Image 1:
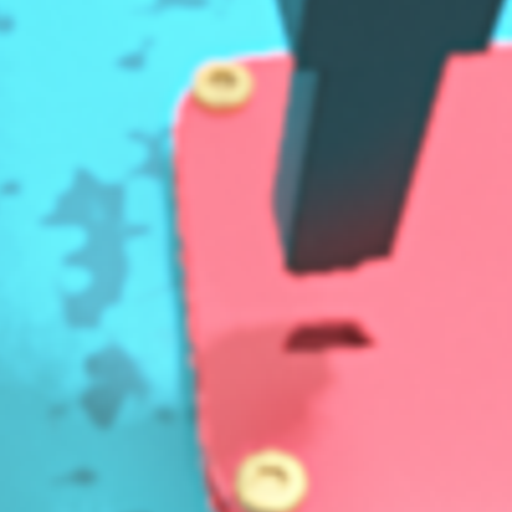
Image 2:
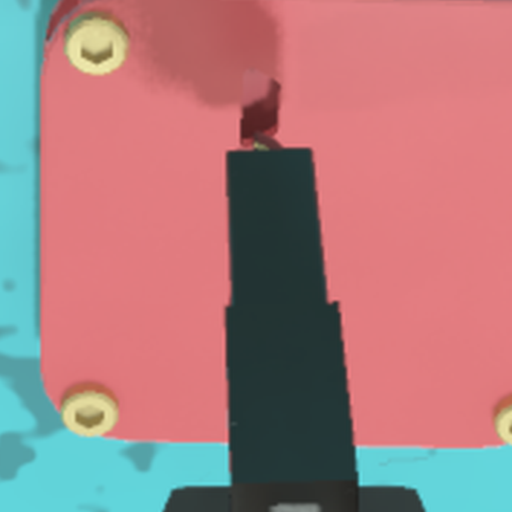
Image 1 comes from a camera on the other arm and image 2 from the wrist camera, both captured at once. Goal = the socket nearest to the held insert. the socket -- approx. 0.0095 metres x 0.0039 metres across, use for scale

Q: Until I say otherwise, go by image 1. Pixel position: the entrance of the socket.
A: [328, 334]

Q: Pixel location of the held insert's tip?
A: [321, 266]

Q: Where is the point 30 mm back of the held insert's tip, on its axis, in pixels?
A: [377, 17]

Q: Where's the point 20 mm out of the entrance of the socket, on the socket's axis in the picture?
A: [351, 205]

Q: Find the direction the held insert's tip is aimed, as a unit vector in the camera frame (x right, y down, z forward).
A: [-0.06, 0.44, 0.89]

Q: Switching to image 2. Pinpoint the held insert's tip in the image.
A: [267, 156]

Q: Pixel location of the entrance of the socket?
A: [260, 108]

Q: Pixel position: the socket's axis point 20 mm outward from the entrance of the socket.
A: [269, 225]

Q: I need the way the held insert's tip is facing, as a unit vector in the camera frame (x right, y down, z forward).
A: [-0.02, -0.55, 0.83]

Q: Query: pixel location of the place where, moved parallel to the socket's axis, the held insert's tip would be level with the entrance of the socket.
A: [262, 94]

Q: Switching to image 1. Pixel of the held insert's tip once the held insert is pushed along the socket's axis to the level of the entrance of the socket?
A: [310, 335]

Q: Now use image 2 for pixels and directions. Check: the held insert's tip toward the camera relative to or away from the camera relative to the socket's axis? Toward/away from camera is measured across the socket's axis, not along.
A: Toward

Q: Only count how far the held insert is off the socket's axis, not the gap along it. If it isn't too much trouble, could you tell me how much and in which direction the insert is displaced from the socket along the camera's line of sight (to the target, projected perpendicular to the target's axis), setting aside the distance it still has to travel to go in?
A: 1.7 mm toward the camera

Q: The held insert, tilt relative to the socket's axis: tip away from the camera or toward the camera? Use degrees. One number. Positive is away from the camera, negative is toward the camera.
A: -2
